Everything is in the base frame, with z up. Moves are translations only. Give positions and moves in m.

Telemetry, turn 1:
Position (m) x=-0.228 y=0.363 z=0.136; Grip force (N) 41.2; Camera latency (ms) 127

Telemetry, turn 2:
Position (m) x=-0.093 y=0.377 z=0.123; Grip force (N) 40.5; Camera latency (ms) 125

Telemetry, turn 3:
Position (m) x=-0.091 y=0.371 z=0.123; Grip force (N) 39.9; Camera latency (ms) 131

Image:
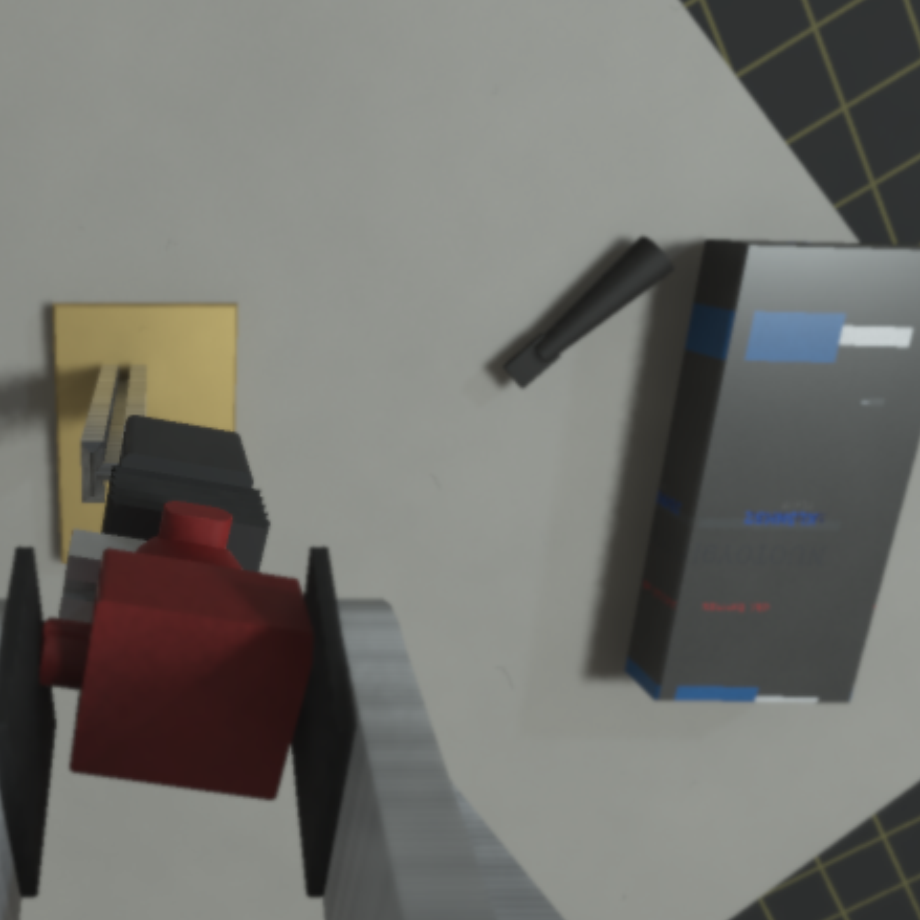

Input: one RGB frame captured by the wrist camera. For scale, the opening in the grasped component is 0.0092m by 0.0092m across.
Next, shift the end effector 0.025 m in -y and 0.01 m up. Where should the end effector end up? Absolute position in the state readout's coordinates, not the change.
x=-0.091 y=0.346 z=0.133
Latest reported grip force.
39.9 N
